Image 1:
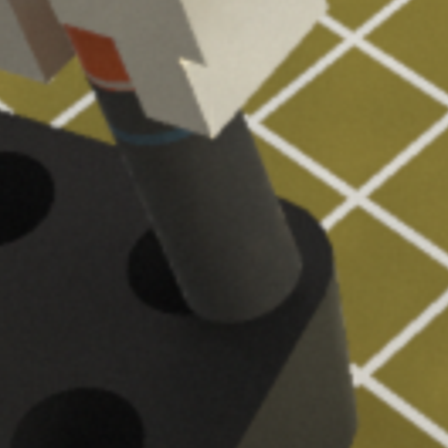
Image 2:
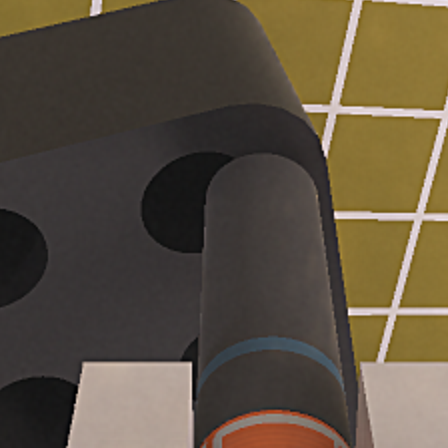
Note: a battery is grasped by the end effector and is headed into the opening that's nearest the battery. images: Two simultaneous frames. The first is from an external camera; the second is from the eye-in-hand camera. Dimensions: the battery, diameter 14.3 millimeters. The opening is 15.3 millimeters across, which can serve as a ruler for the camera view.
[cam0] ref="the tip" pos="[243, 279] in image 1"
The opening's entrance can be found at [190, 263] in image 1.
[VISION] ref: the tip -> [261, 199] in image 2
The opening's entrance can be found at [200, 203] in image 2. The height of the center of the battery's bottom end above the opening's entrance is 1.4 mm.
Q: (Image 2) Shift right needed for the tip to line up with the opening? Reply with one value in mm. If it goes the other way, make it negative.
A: -7.6

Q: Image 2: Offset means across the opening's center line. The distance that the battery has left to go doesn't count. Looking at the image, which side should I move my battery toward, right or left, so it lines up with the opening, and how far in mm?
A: Left, 7.6 mm

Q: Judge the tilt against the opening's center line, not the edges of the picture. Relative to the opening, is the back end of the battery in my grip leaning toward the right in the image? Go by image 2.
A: No

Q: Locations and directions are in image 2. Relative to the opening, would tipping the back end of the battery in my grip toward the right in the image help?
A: Yes
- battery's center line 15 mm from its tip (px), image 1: [207, 192]
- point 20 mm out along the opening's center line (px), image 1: [166, 157]
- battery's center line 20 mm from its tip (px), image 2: [267, 317]
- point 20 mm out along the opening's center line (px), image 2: [231, 319]
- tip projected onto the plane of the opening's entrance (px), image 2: [259, 192]
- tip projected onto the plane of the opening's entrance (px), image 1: [245, 286]
